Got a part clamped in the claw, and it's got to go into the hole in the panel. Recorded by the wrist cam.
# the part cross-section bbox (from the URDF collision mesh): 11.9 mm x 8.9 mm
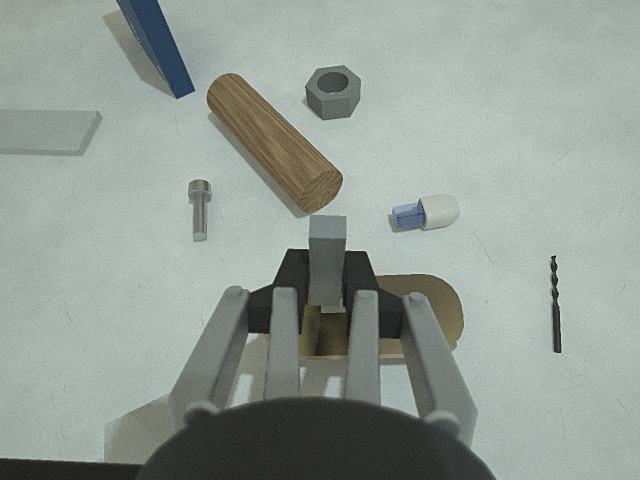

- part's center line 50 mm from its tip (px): [327, 230]
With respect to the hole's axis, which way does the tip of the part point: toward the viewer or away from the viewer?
toward
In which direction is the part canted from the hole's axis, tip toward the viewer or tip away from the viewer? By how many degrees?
toward, 2°
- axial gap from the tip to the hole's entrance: 8.6 mm
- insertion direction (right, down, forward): [0.08, 0.50, 0.86]
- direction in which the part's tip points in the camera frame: [0.00, 0.54, 0.84]
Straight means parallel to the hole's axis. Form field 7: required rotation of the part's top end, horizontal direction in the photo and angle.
Left, 5°
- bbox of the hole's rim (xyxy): [320, 293, 348, 313]
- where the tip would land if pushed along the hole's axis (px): [326, 303]
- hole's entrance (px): [334, 303]
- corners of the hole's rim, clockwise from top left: [320, 293], [347, 293], [348, 312], [320, 313]
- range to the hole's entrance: 18.2 cm
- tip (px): [325, 296]
